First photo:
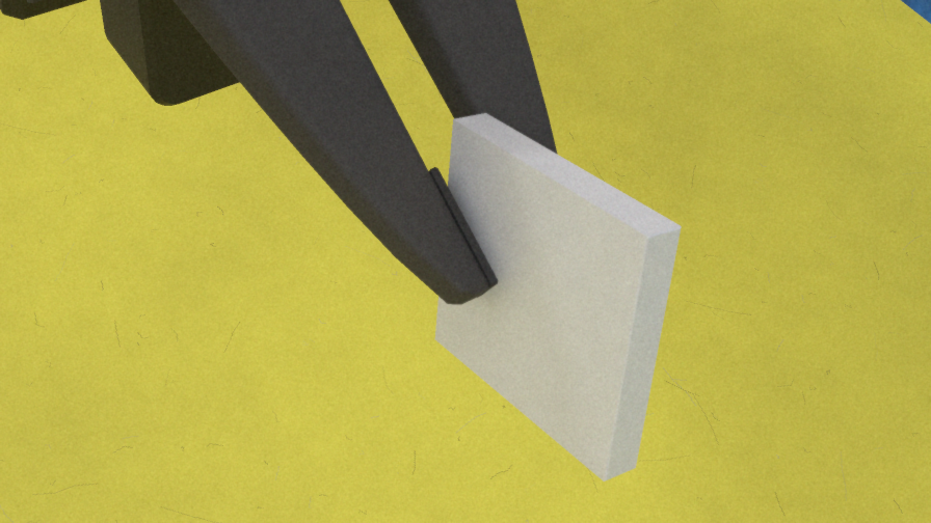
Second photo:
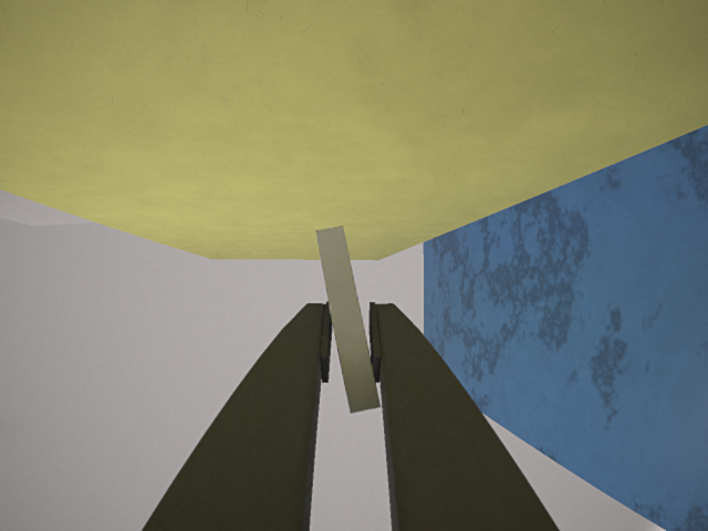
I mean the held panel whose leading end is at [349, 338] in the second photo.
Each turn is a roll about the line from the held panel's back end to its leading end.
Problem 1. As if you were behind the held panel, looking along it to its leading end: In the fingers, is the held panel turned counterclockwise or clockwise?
Counterclockwise
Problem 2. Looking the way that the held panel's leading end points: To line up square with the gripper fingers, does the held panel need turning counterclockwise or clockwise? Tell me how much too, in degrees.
Clockwise, 11°
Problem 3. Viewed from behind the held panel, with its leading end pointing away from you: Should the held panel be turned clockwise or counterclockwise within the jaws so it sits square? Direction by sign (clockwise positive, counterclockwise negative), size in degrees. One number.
11
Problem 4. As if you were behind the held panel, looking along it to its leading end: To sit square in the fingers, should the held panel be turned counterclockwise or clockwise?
Clockwise
